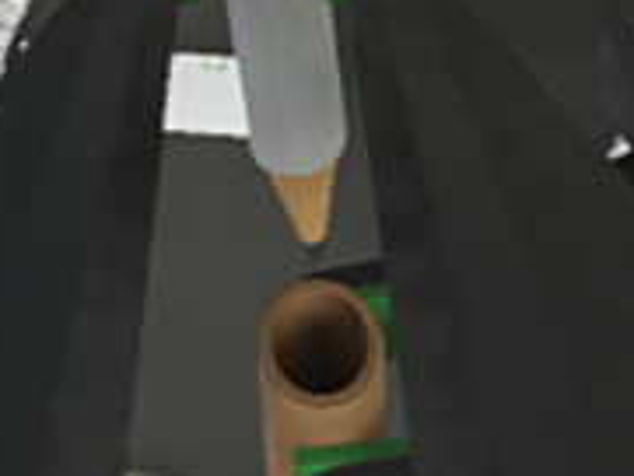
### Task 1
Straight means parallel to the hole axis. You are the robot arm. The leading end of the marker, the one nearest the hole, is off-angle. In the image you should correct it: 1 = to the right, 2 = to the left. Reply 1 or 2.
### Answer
2
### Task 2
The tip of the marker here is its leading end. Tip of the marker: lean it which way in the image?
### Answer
Left
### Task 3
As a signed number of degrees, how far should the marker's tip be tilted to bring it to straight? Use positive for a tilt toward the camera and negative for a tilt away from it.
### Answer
-4°
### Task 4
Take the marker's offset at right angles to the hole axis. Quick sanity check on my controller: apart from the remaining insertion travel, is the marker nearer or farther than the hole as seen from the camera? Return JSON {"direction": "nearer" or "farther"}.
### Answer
{"direction": "farther"}
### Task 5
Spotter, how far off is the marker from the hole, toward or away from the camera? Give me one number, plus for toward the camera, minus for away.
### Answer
-3.7 mm
